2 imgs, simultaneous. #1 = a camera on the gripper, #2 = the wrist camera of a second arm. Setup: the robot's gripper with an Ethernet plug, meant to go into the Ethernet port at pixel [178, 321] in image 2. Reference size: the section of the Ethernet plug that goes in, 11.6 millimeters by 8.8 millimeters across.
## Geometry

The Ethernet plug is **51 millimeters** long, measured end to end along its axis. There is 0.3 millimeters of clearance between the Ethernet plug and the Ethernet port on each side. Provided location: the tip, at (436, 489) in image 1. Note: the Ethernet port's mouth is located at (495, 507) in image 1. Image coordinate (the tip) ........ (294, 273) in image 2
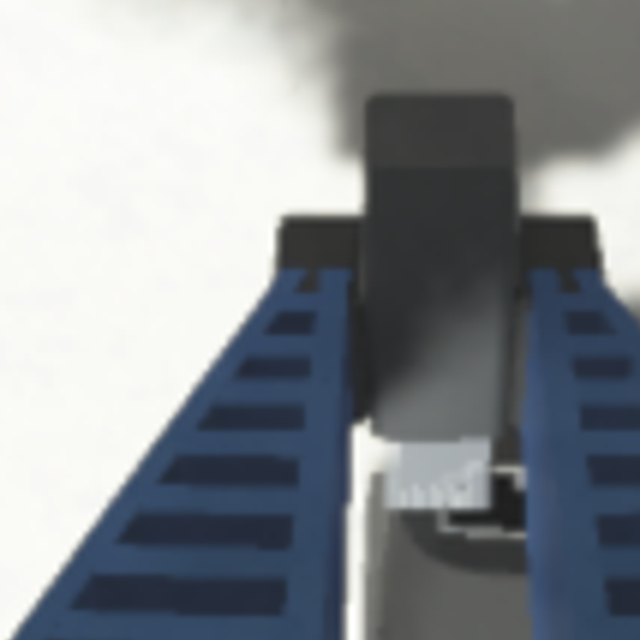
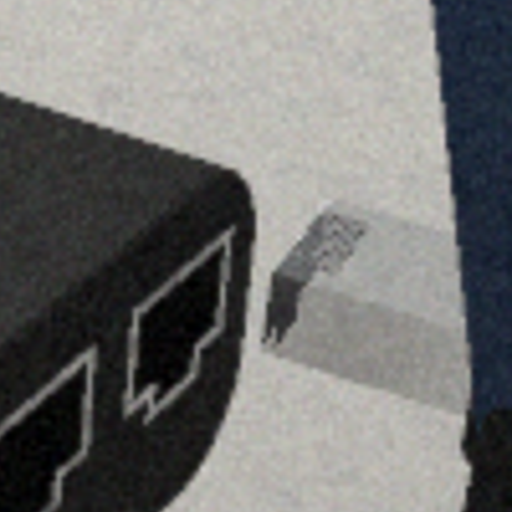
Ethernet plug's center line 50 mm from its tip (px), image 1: (440, 138)
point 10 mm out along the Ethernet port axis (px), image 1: (509, 453)
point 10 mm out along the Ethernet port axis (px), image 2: (307, 369)
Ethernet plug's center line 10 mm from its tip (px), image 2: (430, 314)
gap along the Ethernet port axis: 0.5 cm
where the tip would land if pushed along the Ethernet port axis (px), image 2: (234, 252)
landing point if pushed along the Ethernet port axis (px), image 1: (430, 514)
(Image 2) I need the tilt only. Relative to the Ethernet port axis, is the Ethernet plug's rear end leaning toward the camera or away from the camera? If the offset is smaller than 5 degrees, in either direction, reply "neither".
away
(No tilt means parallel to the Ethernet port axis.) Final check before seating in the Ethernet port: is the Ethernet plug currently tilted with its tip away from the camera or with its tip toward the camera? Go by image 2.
It is tilted with its tip 7° toward the camera.
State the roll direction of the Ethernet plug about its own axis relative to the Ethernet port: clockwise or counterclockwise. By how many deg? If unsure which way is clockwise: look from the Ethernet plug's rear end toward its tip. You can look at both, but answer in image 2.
0 degrees
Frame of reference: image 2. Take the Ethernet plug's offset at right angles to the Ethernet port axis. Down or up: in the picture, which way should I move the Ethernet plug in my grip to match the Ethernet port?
down
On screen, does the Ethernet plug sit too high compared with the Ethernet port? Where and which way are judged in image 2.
Yes
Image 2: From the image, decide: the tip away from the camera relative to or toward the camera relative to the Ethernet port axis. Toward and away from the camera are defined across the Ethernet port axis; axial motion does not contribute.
away
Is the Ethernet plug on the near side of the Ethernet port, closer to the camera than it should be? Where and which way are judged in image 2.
No
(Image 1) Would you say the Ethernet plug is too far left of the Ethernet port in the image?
Yes
